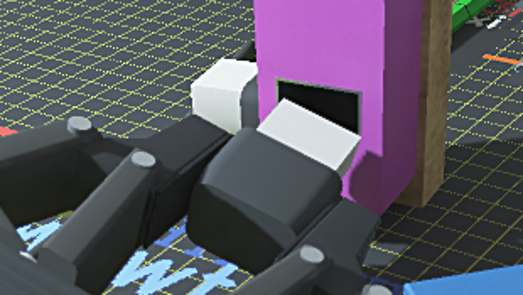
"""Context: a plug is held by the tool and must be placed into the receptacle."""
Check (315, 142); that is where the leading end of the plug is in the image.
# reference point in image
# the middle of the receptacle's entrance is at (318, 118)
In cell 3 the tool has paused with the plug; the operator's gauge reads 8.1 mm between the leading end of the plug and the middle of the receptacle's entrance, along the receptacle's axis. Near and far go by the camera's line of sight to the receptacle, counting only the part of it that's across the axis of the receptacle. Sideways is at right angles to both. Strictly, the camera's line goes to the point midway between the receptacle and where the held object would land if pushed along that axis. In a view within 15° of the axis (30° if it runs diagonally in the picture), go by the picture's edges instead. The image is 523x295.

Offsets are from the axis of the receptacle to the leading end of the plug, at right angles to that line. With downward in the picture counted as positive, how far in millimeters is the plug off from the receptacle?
+3.4 mm
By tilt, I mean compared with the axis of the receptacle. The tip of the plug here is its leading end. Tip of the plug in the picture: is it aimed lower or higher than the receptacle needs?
higher
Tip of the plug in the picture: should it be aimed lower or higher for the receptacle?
lower
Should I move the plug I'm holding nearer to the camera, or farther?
I should move it farther.
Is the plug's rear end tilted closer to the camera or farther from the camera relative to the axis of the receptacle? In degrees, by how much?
farther, 4°
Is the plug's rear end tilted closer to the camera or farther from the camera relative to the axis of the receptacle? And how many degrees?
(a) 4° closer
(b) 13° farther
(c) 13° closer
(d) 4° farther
d
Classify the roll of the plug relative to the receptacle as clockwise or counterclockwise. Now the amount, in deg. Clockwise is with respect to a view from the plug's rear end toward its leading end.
clockwise, 19°
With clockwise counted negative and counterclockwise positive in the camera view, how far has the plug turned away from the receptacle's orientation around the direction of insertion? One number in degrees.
-19°
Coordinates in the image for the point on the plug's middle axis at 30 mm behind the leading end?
(254, 216)
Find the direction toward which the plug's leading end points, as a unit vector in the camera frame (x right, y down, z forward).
[0.44, -0.65, 0.62]
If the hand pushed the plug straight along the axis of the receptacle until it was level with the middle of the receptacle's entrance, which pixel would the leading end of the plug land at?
(330, 127)
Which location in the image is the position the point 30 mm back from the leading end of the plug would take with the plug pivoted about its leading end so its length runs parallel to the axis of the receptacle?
(252, 202)
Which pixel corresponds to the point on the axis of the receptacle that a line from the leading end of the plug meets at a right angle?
(302, 132)
